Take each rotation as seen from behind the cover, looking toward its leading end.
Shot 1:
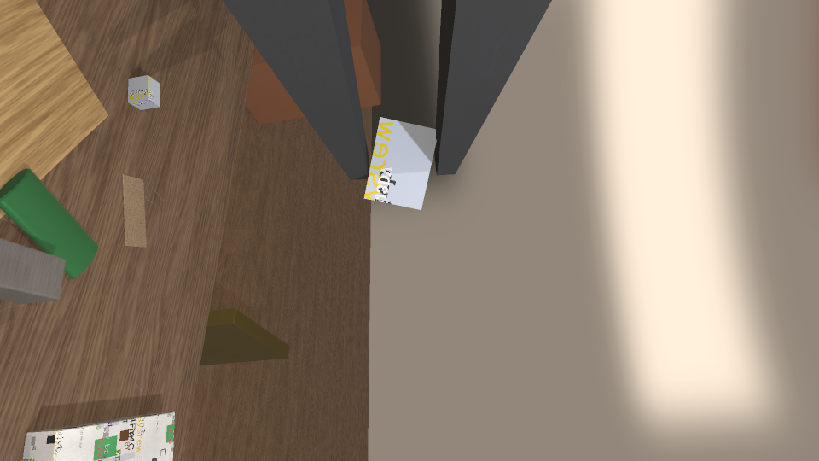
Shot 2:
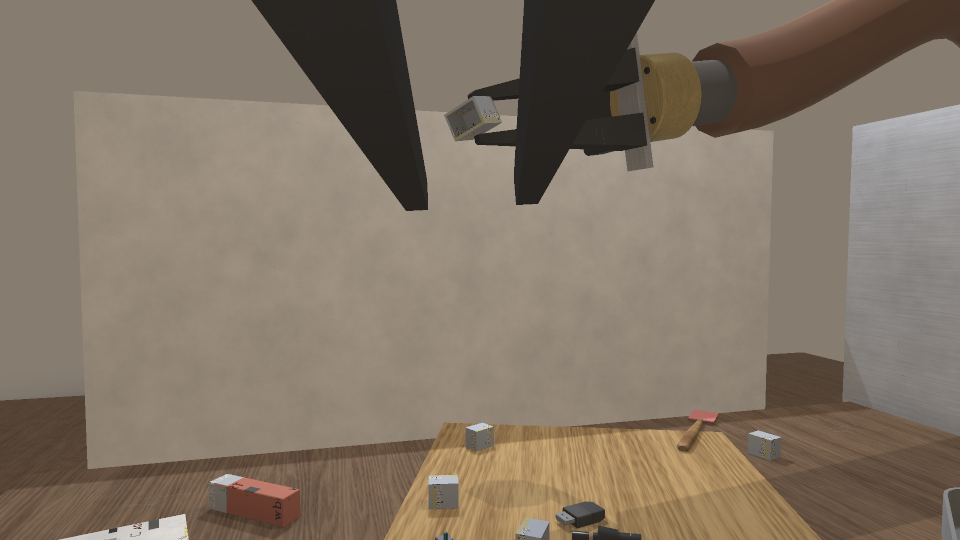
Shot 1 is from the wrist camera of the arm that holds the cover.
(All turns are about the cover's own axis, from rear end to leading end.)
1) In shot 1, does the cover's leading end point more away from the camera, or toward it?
away
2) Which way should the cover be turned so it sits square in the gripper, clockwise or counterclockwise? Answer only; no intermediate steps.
counterclockwise
